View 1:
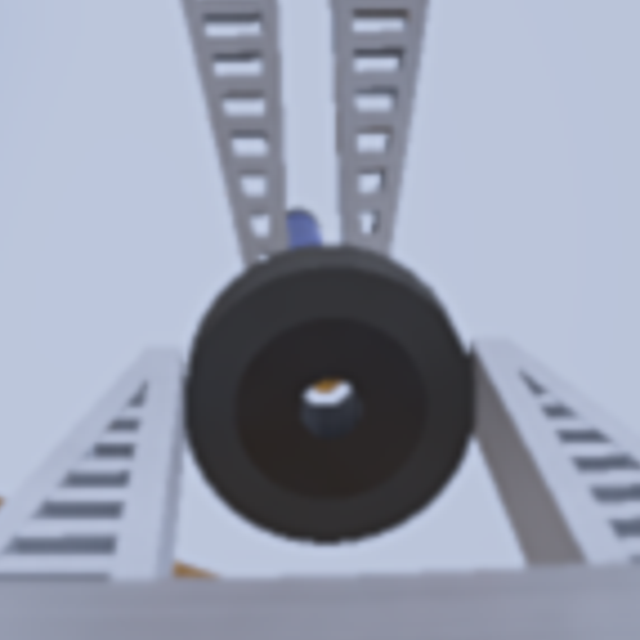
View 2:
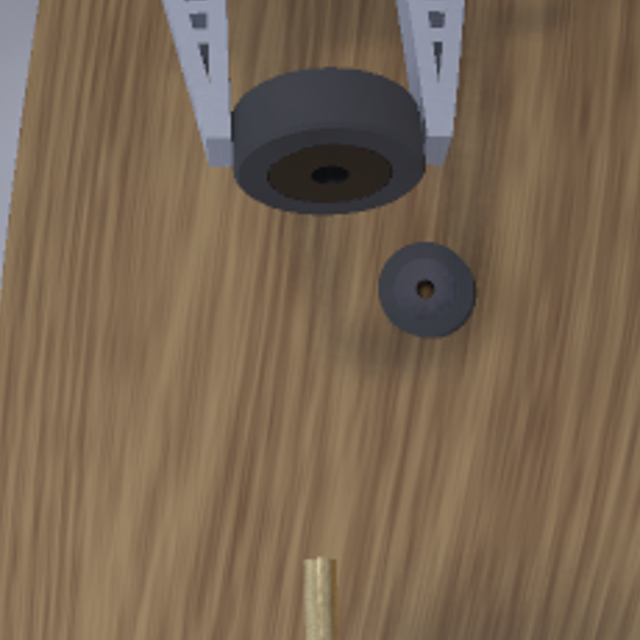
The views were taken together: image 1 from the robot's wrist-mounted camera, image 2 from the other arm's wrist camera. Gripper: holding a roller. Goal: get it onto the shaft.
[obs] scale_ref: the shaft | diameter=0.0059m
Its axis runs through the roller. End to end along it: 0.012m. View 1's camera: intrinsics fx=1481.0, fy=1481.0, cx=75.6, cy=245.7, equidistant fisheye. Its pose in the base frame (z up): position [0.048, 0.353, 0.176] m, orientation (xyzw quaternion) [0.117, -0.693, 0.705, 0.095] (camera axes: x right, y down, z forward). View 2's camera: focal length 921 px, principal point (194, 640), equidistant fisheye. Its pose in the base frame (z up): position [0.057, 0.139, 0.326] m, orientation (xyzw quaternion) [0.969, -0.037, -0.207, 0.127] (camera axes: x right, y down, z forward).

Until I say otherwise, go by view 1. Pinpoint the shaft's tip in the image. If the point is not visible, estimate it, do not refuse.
(325, 377)
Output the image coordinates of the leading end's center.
(325, 377)
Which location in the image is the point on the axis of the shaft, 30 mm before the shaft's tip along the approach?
(337, 441)
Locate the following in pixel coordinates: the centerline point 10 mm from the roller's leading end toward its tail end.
(330, 405)
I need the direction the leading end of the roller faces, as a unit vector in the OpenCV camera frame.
[0.10, -0.23, 0.97]
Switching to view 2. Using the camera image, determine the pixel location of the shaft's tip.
(320, 559)
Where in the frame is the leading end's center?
(330, 175)
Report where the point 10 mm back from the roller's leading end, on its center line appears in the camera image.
(326, 127)
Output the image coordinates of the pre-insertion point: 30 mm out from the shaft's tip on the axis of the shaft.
(314, 396)
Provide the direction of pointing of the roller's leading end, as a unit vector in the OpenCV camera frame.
[0.02, 1.00, -0.01]
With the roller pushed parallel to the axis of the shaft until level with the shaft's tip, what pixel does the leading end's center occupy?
(350, 547)
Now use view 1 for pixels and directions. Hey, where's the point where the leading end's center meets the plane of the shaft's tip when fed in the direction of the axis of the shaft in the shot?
(301, 252)
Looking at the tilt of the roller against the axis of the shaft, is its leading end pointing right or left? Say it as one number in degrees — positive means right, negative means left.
0
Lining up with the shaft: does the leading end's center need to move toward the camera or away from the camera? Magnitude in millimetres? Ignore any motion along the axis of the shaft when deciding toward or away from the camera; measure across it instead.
Away, 21 mm
